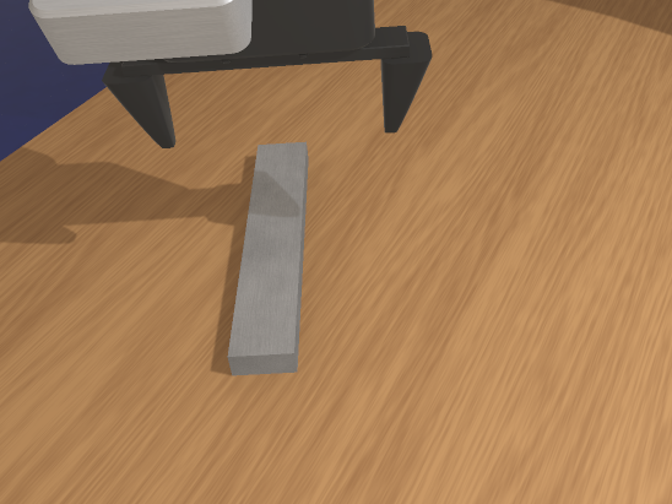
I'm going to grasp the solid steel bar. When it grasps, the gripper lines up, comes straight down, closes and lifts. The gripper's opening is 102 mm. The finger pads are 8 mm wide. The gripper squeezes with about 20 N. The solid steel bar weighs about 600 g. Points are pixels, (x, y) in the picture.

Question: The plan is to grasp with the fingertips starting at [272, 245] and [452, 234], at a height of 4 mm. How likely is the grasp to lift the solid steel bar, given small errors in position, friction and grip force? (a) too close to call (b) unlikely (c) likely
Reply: b
